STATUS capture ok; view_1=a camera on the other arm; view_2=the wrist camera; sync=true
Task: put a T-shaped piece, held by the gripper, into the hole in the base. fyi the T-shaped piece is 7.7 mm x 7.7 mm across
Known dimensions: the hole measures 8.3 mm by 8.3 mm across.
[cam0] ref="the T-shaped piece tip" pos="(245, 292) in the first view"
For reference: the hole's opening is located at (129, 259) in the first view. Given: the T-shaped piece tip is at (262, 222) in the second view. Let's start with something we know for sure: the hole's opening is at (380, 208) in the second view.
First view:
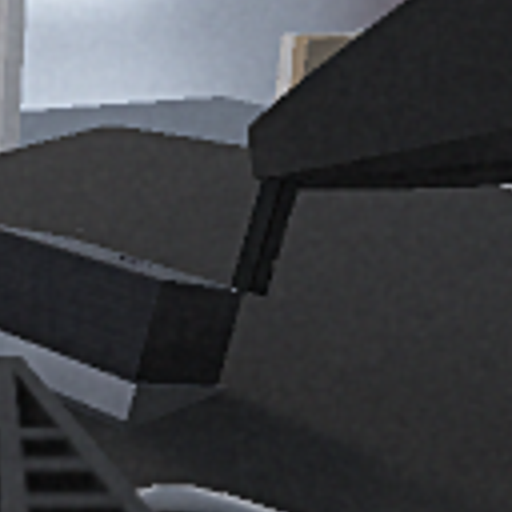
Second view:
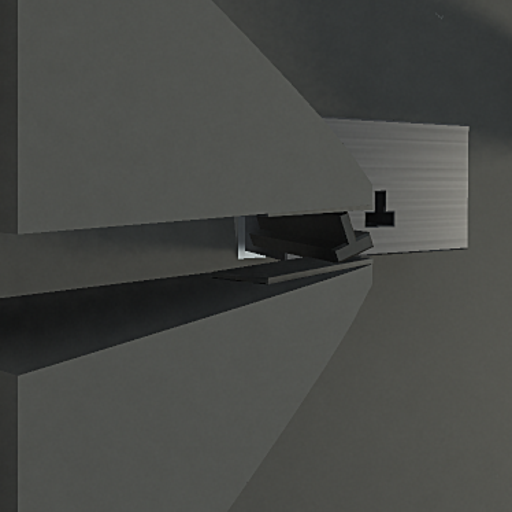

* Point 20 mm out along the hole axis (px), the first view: (150, 177)
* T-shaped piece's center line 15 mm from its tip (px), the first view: (265, 226)
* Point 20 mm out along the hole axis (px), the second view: (434, 213)
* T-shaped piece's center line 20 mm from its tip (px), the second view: (303, 227)
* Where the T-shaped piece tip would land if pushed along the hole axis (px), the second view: (261, 221)
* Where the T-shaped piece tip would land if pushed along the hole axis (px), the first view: (244, 294)
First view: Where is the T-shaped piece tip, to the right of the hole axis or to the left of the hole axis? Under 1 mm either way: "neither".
Right
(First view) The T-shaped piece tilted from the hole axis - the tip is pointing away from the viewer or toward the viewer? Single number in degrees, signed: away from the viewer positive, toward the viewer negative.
2
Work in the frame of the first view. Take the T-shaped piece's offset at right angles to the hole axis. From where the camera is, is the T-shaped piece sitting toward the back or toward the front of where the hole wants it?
front
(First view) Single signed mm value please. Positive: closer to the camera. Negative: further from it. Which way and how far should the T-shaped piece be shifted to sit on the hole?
-16
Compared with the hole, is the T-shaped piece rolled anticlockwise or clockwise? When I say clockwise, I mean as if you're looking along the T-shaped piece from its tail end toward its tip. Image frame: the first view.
Anticlockwise
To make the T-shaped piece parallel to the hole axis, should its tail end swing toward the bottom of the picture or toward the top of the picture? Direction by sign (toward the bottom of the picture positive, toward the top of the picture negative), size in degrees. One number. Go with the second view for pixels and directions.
1
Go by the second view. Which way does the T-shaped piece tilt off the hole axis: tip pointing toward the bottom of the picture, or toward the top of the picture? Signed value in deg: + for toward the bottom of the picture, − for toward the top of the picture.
1
